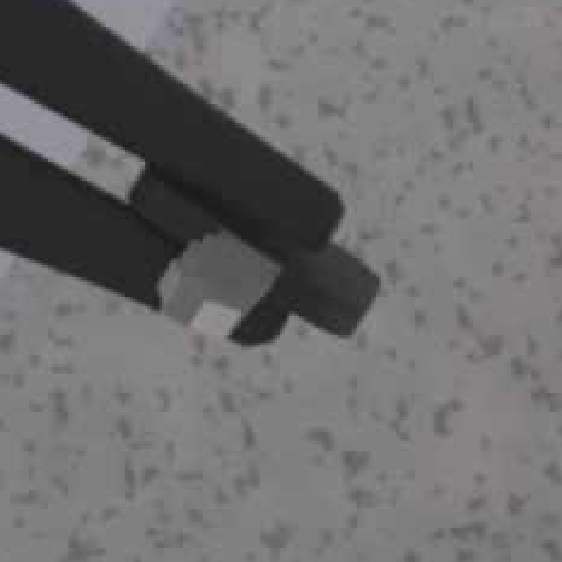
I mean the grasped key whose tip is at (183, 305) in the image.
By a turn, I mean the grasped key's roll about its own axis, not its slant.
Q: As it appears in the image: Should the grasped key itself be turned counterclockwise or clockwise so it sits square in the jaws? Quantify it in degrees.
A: Counterclockwise, 4°
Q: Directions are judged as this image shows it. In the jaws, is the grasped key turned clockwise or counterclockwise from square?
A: Clockwise
